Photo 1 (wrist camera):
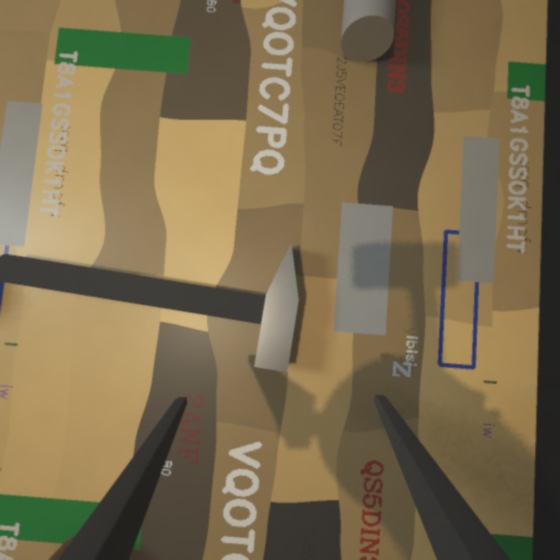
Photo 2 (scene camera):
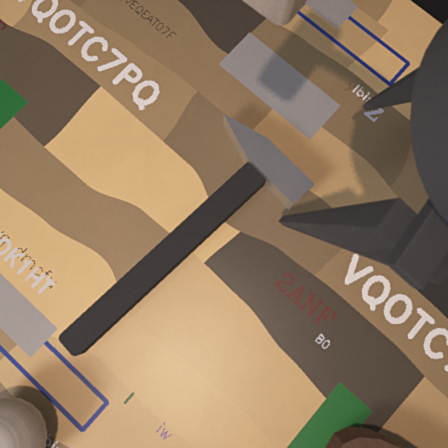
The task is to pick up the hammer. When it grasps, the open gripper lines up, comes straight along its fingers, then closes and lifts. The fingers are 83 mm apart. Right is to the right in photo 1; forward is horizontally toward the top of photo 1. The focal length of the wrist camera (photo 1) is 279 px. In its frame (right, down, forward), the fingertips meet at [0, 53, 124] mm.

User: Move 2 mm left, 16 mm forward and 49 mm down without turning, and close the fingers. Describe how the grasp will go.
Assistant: The fingers miss it, and close on air.

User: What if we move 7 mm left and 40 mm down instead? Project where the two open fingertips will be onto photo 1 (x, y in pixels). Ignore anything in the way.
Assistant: [197, 374] and [338, 372]

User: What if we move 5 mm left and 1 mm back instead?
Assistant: [175, 401] and [363, 399]

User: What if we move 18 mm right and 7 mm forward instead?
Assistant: [227, 383] and [414, 381]

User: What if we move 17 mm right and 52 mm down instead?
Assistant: [240, 369] and [372, 367]

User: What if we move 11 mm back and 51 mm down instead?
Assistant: [213, 387] and [346, 386]

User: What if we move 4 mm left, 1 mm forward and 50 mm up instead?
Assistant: [109, 467] and [422, 463]

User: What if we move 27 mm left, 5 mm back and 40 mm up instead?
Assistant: [52, 465] and [328, 462]
